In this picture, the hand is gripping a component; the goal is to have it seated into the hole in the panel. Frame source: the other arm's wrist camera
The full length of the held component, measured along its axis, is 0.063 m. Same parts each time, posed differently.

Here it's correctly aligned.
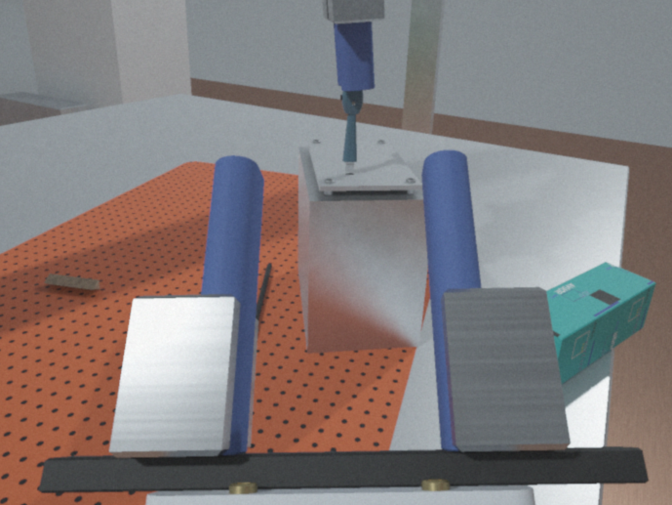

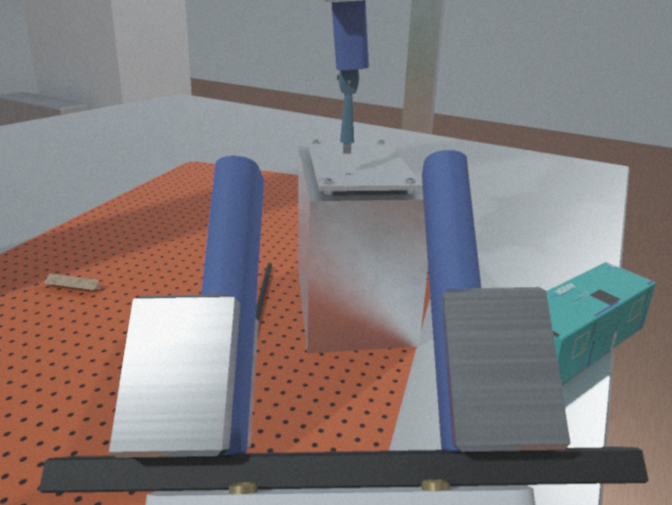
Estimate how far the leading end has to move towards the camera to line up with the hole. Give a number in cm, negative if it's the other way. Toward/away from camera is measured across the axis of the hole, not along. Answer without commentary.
0.29
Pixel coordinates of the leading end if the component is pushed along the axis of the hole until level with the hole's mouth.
[346, 172]
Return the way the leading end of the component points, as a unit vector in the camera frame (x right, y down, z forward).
[-0.03, 0.98, 0.21]

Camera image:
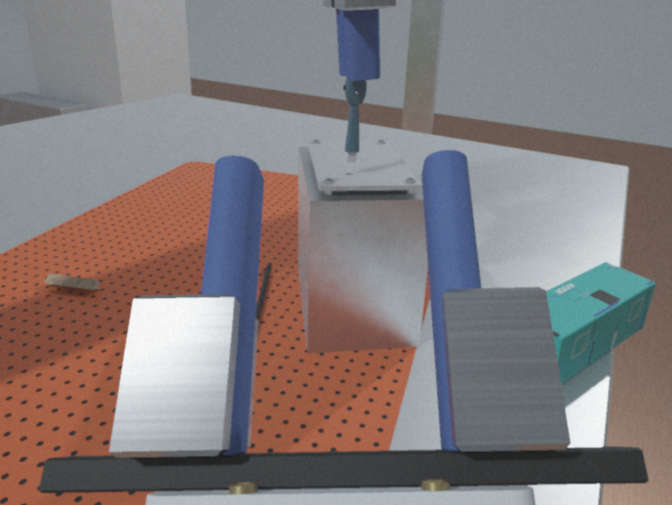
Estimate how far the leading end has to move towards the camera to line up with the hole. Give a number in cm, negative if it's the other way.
-0.08
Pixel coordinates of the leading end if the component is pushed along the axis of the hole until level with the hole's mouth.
[350, 174]
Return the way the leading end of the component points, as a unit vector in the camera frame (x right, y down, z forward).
[-0.06, 0.90, 0.43]

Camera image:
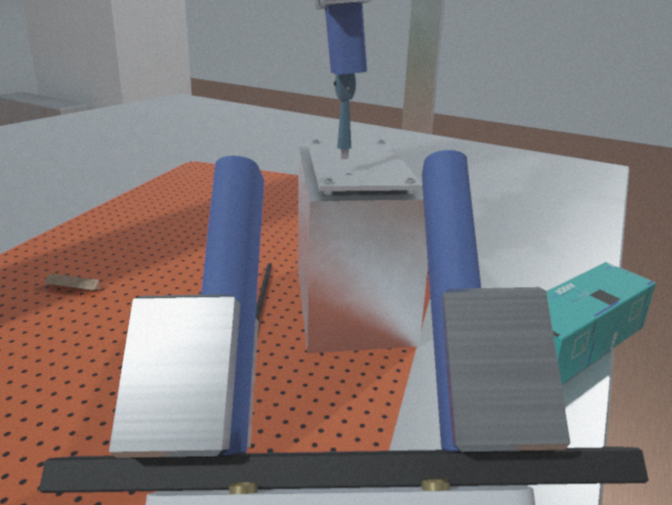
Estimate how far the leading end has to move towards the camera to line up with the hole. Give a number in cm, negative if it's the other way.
0.11
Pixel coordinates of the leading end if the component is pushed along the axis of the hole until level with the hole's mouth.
[343, 173]
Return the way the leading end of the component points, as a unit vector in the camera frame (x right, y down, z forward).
[-0.03, 0.96, 0.28]

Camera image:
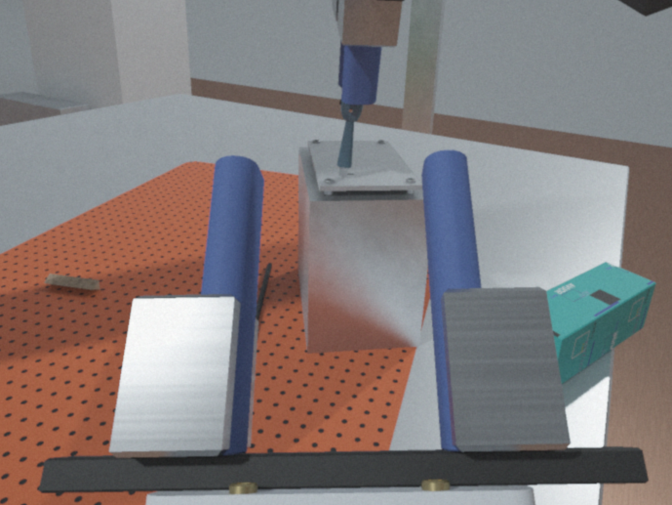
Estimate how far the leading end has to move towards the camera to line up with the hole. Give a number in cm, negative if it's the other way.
-0.64
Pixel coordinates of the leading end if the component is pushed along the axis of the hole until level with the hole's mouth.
[342, 177]
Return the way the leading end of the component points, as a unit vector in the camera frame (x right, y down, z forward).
[-0.13, 0.86, 0.50]

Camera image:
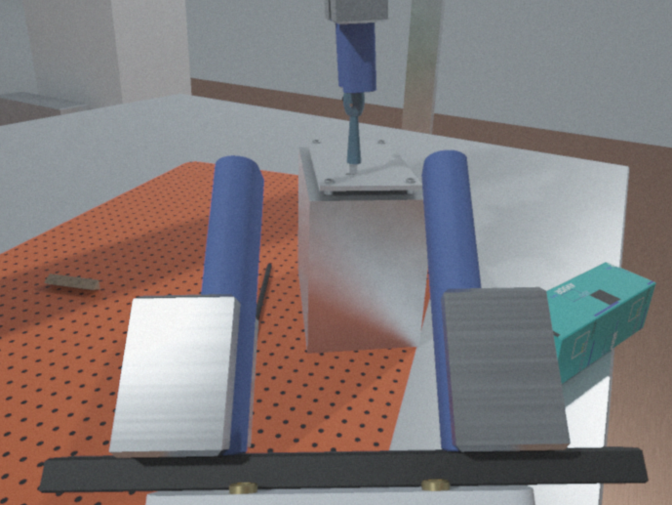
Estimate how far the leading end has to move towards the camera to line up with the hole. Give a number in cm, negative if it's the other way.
-0.17
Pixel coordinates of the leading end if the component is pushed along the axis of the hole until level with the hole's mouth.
[353, 175]
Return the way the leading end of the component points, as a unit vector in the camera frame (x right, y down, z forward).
[-0.01, 0.92, 0.39]

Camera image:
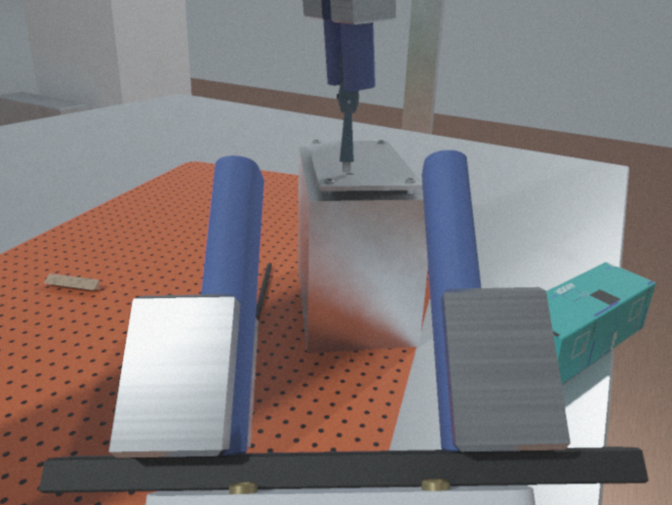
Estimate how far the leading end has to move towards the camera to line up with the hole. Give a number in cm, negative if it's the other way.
-0.26
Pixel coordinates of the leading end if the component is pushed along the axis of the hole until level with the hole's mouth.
[346, 175]
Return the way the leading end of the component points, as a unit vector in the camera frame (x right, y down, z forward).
[-0.04, 0.95, 0.30]

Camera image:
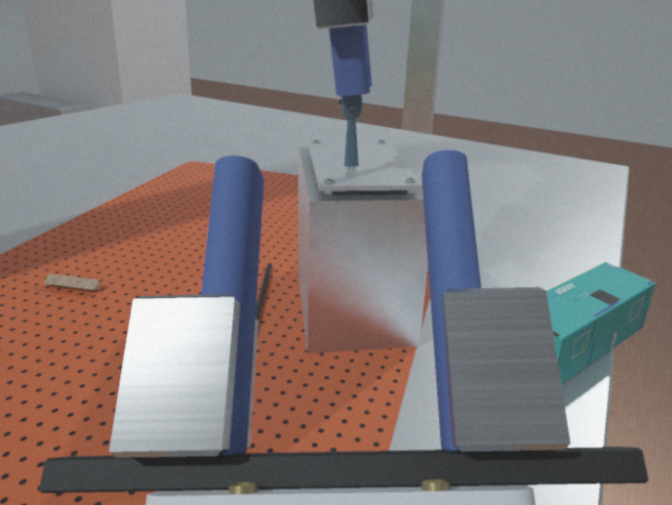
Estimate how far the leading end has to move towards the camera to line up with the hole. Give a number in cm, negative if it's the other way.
-0.37
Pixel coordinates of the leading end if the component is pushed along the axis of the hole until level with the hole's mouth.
[351, 176]
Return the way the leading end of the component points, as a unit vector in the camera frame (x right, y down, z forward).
[-0.01, 0.92, 0.39]
